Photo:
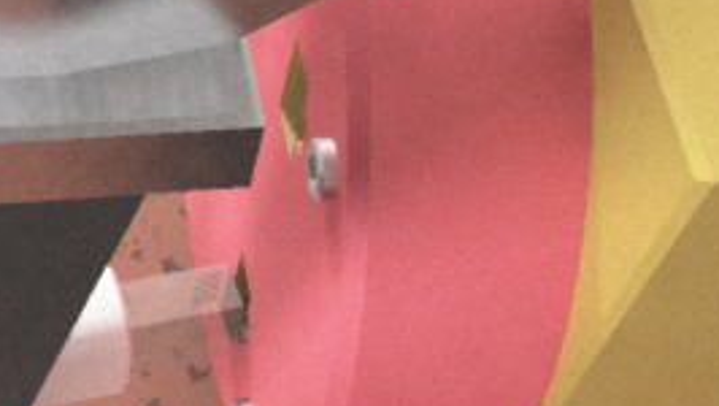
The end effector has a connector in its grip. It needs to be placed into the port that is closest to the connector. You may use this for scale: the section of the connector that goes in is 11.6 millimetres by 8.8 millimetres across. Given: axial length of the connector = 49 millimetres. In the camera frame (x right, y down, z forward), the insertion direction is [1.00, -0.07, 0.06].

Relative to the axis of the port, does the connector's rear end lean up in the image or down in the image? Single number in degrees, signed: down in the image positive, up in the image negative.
7
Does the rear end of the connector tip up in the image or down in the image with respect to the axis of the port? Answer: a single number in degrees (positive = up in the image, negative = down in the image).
-7
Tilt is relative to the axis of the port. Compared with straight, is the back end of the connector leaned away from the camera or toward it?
Toward the camera
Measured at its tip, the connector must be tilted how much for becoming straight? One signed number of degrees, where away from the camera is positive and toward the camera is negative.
-3°
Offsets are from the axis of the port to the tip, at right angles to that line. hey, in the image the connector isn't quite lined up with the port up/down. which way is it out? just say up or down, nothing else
down
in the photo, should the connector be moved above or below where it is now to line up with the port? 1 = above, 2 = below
1
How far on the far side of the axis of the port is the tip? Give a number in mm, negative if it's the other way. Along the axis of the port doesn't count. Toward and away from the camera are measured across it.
1.8
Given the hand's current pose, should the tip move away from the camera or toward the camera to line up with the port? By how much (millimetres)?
toward, 1.8 mm
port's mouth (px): [240, 298]
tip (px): [231, 306]
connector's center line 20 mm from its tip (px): [79, 336]
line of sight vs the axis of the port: 79°
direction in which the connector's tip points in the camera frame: [0.98, -0.19, 0.12]
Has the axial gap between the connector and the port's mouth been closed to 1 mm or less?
yes
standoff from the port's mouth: 0.9 mm
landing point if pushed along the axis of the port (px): [238, 306]
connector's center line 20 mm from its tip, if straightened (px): [76, 317]
